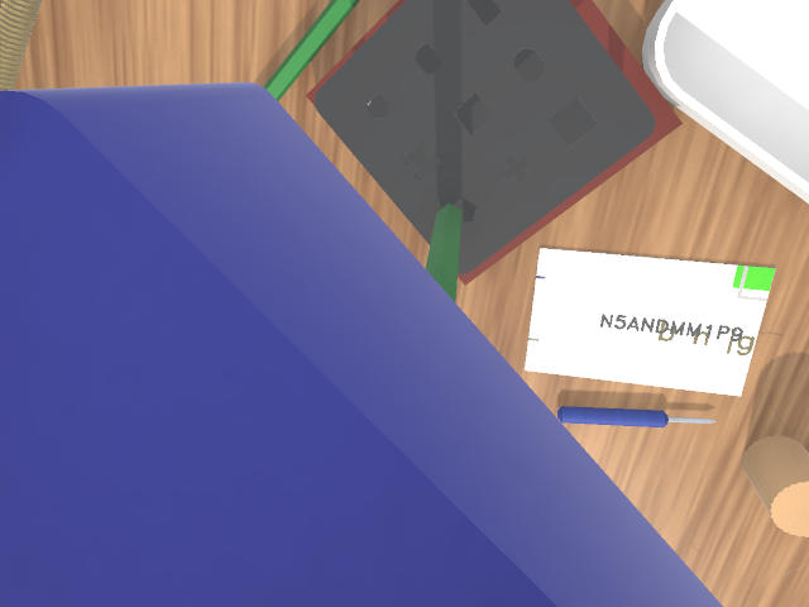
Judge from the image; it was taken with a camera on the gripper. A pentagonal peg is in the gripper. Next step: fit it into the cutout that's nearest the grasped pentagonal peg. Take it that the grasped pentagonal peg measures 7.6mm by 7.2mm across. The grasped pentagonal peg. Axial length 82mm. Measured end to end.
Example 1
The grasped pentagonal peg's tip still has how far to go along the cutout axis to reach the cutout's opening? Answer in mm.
Can't tell exactly from nearly end-on: about 0 to 10 mm. A side view would help.

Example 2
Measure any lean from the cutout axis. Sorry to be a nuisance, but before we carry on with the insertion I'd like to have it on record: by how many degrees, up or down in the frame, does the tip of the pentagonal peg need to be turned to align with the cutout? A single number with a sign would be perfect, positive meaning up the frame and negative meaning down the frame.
-5°

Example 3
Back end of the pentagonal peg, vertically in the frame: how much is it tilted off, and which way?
5°, down

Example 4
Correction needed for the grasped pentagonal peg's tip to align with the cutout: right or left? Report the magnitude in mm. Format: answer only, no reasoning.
4 mm right

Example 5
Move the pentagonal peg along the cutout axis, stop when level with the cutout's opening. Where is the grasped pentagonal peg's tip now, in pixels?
[450, 213]

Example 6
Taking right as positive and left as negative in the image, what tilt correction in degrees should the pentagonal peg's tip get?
4°

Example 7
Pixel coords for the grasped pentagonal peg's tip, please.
[449, 215]

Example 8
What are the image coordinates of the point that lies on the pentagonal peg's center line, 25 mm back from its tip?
[445, 243]

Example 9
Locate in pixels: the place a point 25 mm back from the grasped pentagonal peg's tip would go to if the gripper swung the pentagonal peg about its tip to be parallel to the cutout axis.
[438, 235]

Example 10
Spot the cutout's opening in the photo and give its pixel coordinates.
[463, 211]

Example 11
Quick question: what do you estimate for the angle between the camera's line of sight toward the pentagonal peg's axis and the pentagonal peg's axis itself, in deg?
17

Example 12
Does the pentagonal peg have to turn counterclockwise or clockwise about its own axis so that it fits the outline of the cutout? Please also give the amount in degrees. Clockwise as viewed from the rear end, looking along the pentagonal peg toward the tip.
1° counterclockwise

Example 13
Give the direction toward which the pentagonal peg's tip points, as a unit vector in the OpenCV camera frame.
[0.11, -0.41, 0.90]

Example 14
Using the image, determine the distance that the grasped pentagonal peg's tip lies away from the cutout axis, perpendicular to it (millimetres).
4
